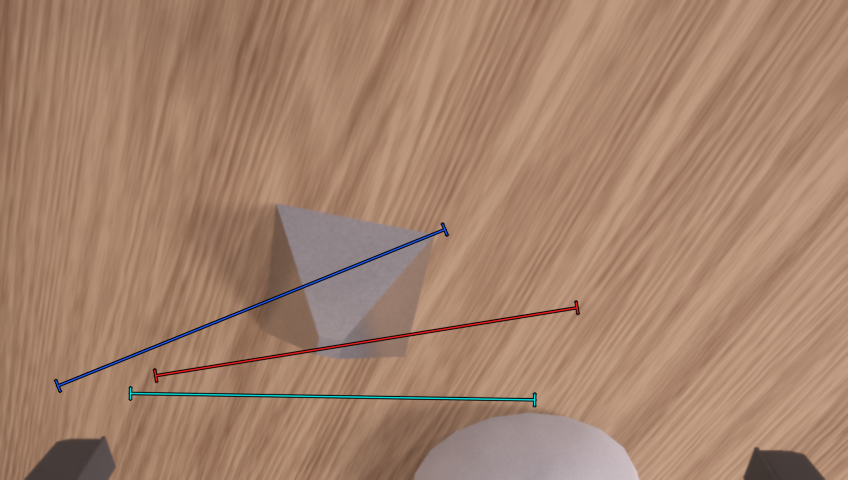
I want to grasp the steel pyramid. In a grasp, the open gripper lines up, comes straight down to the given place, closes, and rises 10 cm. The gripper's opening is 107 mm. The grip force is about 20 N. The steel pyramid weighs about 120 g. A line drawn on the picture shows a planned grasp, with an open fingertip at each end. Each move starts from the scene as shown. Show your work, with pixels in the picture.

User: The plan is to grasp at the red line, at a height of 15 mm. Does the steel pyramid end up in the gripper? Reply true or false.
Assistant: Open fingertips: (155, 375) and (577, 307)
Way in: clear.
The fingers overlap it by 10 mm from their tips.
They meet a corner or a slope.
That's too steep for friction to hold.
Answer: false

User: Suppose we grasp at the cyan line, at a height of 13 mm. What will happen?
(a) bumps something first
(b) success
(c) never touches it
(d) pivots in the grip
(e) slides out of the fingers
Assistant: Open fingertips: (130, 393) and (534, 399)
Way in: clear.
Between the pads: nothing. They close 10 mm to the side of it.
Answer: c
